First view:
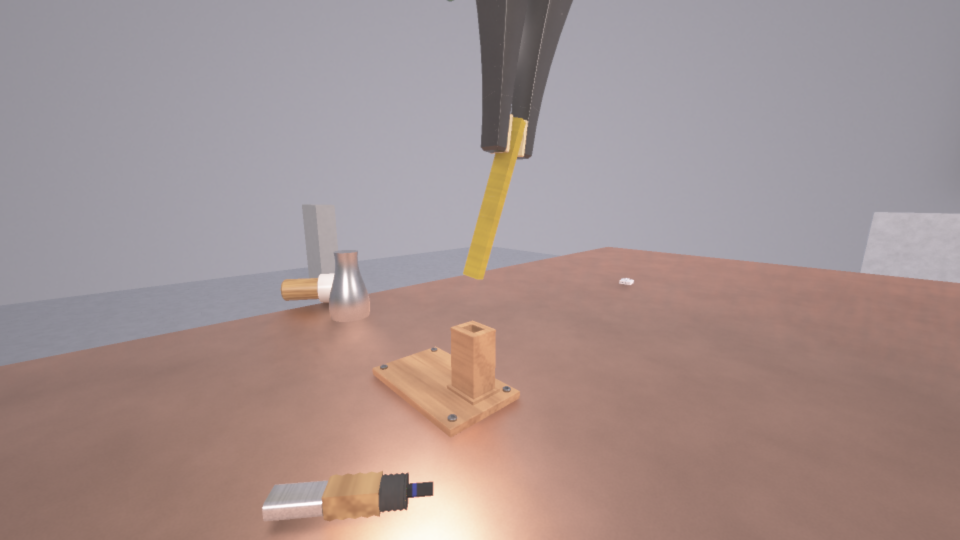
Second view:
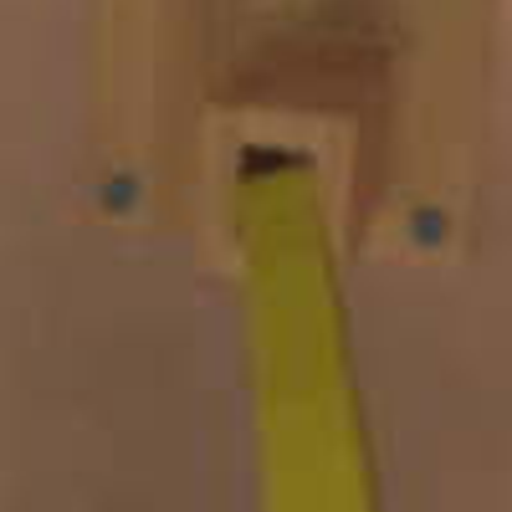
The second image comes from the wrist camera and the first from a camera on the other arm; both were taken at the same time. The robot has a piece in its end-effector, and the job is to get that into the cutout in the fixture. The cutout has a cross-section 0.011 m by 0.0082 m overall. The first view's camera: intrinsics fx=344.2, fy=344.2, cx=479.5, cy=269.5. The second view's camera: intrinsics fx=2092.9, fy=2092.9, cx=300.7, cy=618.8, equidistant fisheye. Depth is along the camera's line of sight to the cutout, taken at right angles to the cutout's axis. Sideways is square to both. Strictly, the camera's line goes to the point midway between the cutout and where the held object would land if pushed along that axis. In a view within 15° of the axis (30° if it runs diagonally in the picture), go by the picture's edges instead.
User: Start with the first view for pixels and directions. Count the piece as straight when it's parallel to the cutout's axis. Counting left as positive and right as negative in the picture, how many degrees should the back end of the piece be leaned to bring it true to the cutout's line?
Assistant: 15°

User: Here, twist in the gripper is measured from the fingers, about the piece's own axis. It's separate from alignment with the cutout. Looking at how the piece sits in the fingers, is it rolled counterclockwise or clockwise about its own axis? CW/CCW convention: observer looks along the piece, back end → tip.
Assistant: counterclockwise

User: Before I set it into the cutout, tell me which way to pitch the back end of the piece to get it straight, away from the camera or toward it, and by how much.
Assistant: Toward the camera by 3°

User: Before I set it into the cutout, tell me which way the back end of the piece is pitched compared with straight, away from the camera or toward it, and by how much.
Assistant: Away from the camera by 3°

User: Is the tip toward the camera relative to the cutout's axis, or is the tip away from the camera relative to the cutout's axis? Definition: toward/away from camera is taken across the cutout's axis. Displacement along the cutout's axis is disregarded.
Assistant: away

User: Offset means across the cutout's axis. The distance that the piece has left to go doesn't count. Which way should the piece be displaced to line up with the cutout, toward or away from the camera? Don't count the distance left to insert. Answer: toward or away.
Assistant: toward

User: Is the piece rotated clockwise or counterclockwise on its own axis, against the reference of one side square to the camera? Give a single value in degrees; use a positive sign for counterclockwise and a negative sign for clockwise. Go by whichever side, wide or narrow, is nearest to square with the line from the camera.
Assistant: -27

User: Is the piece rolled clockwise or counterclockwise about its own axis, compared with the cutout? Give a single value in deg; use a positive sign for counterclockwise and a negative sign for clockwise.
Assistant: 19

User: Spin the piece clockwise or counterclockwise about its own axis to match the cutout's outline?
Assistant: clockwise

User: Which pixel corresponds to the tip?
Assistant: (472, 276)

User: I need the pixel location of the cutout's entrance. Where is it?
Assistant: (473, 328)

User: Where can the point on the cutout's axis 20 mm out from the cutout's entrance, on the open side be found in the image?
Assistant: (473, 293)

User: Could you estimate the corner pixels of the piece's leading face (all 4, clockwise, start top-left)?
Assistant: (462, 274), (468, 274), (483, 279), (477, 279)

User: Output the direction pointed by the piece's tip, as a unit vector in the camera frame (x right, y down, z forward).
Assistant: [-0.26, 0.95, 0.14]

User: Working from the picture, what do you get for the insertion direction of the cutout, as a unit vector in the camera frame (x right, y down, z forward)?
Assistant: [0.00, 0.98, 0.20]

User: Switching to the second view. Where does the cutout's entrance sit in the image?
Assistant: (274, 196)

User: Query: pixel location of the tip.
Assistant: (285, 219)

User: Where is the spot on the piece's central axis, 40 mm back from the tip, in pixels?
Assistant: (317, 437)

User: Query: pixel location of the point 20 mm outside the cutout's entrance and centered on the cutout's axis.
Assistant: (240, 251)

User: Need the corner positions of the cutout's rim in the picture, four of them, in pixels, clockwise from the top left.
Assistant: (240, 143), (315, 151), (308, 248), (234, 239)

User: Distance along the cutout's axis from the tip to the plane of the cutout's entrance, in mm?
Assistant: 27.8 mm

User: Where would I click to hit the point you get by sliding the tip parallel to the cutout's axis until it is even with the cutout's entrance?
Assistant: (327, 146)

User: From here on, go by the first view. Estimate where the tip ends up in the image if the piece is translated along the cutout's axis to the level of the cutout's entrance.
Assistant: (472, 322)
